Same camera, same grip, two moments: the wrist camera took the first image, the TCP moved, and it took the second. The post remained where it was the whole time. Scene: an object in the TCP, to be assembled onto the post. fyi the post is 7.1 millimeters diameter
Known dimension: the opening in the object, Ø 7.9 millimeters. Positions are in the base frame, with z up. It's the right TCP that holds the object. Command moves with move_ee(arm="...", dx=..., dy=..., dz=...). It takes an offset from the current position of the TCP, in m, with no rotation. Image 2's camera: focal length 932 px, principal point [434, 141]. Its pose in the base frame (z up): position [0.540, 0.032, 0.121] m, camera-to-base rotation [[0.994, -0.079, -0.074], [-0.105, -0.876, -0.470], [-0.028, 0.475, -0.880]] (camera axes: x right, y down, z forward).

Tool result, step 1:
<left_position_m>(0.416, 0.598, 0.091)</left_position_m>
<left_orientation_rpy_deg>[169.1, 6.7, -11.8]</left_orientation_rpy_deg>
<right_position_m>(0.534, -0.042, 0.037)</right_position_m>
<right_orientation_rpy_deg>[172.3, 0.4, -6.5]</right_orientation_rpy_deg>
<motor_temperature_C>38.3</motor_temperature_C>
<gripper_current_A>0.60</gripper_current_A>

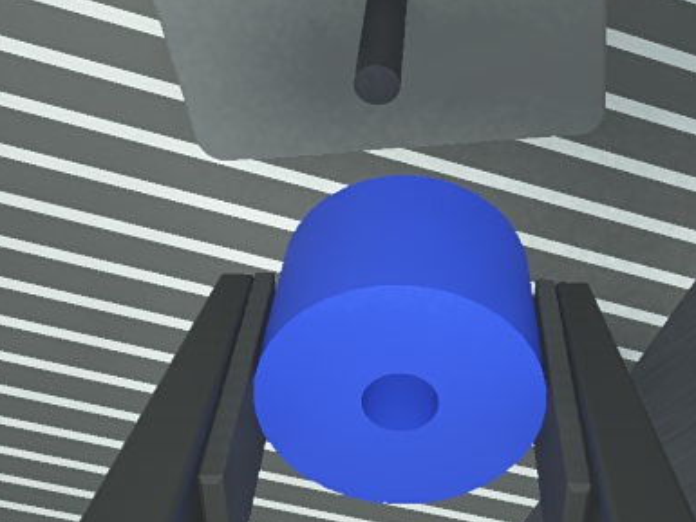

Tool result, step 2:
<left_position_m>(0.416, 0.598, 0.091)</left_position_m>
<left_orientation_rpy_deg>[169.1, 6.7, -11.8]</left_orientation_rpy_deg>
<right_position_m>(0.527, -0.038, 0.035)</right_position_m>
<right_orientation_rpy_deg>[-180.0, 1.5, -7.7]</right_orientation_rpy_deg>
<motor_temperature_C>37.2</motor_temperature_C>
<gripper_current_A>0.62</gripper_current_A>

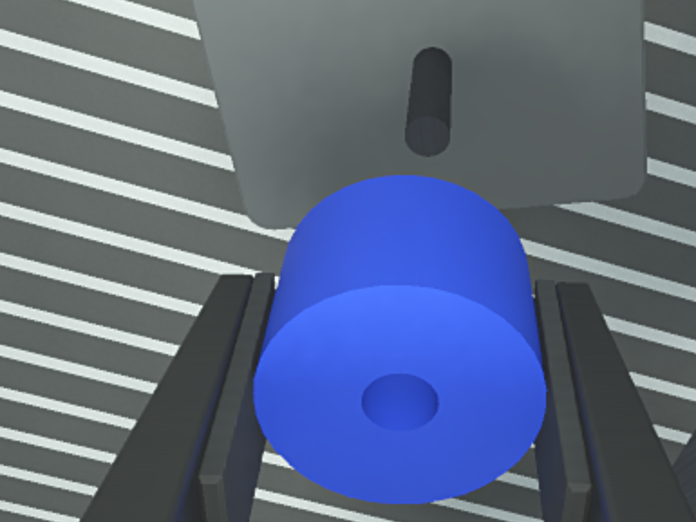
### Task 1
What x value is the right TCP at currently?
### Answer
0.527 m
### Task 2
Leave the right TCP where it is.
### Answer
move_ee(arm="right", dx=0.000, dy=0.000, dz=0.000)
